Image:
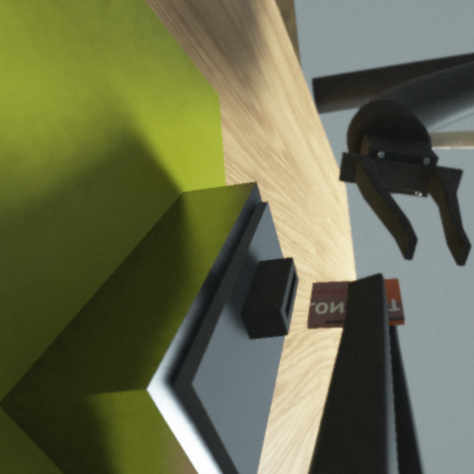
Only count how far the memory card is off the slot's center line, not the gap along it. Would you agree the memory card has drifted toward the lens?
Yes
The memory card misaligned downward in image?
Yes
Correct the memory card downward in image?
No
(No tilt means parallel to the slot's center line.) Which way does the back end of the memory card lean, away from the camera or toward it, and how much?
Away from the camera, 3 degrees.
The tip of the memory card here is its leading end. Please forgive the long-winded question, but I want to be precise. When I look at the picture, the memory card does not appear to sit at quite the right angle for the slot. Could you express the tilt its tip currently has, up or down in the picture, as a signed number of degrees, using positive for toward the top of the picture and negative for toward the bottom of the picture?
+4°
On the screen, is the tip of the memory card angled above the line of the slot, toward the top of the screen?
Yes
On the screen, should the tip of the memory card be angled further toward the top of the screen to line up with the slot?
No
